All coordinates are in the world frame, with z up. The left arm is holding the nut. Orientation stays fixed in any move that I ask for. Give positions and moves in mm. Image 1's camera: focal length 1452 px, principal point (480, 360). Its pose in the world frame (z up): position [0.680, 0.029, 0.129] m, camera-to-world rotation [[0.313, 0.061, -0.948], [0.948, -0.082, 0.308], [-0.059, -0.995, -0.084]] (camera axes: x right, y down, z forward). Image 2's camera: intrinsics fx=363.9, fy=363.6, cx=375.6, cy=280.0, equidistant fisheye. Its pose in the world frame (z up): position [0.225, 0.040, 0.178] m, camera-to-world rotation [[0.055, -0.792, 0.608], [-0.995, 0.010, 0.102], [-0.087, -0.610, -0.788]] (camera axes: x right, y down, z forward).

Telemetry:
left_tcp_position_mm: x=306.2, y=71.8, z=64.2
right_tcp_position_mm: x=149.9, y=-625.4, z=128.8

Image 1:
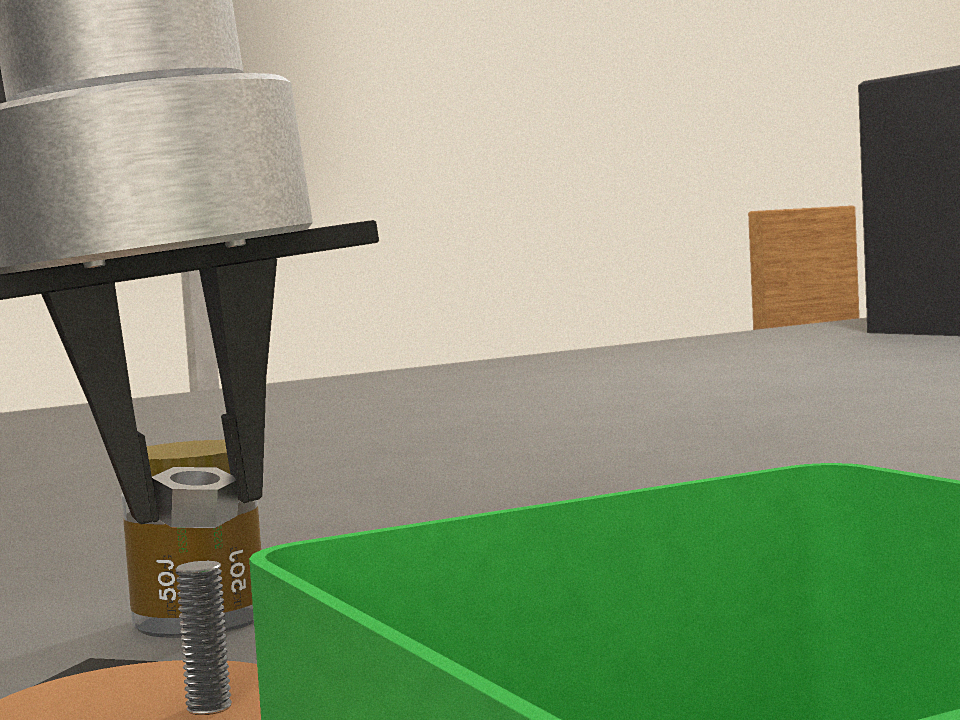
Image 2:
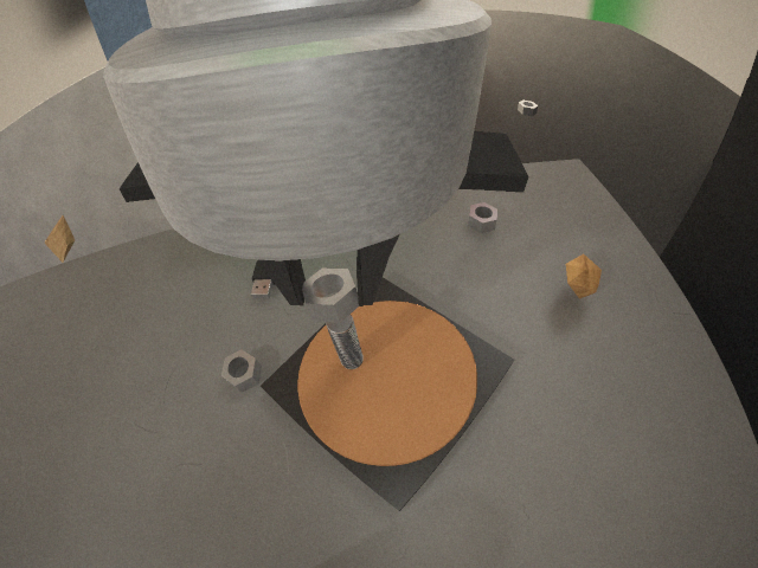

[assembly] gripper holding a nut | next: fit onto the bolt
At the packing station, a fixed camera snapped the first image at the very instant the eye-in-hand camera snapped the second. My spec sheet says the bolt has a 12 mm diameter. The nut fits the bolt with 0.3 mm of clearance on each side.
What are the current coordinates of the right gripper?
x=149.9, y=-625.4, z=128.8
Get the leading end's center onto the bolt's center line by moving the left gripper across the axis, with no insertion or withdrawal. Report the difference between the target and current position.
x=0.1, y=0.1, z=0.0
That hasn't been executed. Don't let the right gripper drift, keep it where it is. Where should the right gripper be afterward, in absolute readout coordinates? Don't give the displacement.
x=149.9, y=-625.4, z=128.8
